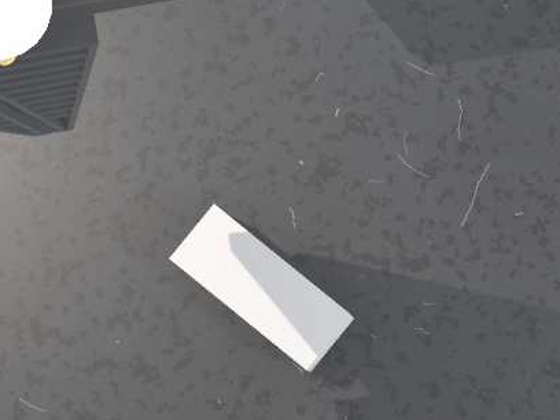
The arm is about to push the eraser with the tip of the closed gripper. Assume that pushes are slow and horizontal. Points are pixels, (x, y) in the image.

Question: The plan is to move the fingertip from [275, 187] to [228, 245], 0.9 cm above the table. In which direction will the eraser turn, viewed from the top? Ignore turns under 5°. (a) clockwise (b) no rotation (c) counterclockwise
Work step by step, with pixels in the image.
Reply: In the image, it goes mostly down.
The center of mass is at [263, 289].
The push's line passes left of the center of mass.
Pushing down, left of the center of mass, turns it counterclockwise.
Answer: c
